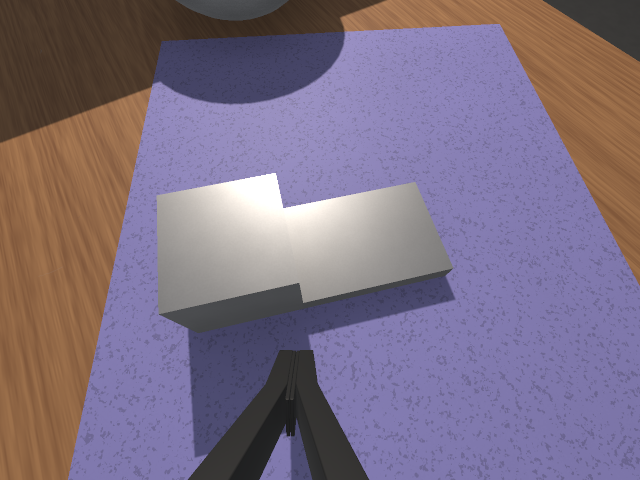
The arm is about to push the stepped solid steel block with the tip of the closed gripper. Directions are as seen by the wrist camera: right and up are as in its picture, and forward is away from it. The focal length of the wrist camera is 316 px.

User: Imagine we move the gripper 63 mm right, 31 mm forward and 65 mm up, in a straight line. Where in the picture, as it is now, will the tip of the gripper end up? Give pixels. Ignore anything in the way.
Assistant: (421, 217)

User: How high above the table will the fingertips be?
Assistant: 22 mm

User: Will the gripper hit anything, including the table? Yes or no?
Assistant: No

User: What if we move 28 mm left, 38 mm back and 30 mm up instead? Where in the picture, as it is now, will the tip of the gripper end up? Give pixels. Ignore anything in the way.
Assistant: (195, 314)

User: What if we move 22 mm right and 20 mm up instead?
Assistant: (349, 317)

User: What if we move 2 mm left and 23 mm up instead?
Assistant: (291, 309)

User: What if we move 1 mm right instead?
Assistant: (298, 365)
